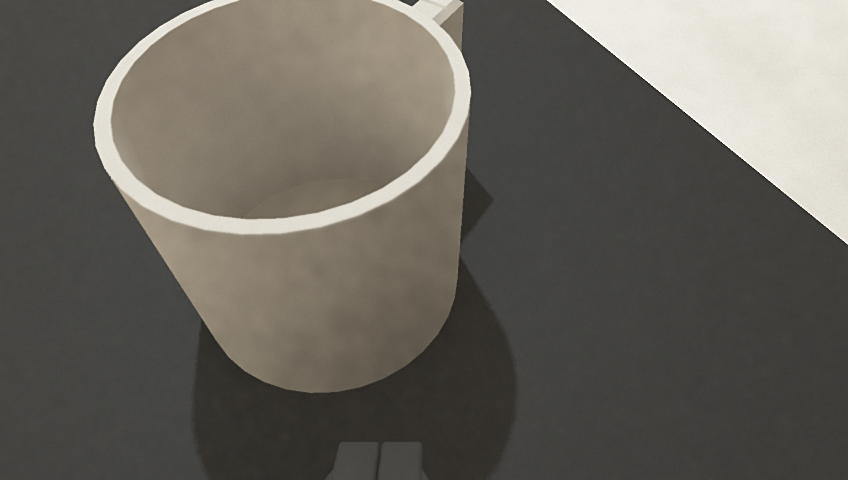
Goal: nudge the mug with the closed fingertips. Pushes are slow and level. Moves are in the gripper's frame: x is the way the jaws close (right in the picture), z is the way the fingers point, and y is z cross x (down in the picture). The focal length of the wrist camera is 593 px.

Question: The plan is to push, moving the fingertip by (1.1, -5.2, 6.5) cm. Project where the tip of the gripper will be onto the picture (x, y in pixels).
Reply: (431, 166)

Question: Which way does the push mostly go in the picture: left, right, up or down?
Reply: up

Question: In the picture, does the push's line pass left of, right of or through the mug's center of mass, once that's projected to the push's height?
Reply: Right of it

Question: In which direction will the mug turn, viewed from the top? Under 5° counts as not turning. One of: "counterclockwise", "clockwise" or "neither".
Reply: counterclockwise
